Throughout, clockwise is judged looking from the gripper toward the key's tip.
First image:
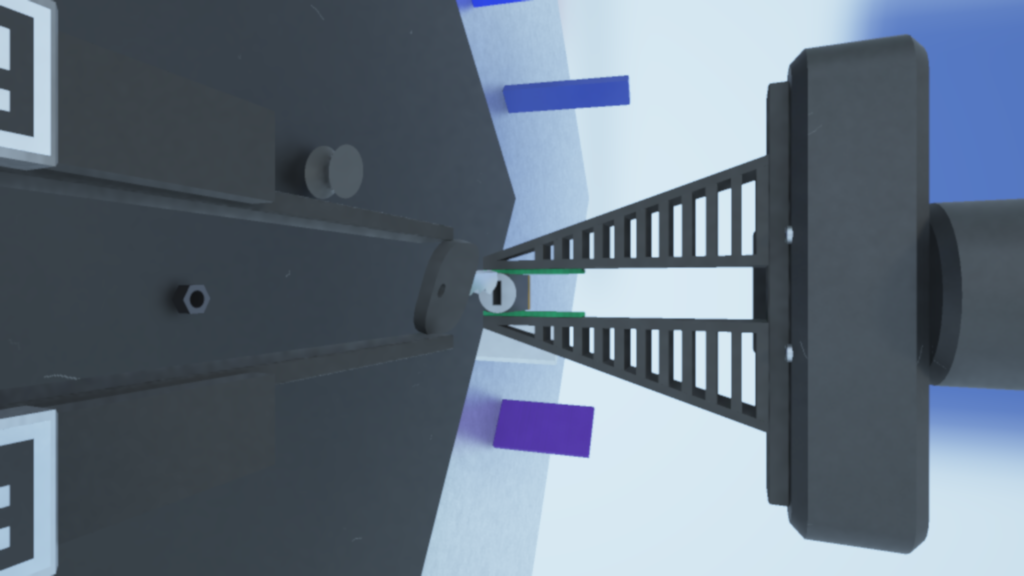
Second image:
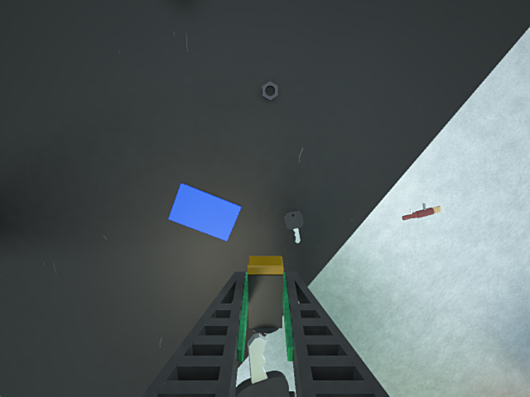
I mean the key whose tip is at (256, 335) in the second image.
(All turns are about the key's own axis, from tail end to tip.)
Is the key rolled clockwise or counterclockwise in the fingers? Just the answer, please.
clockwise
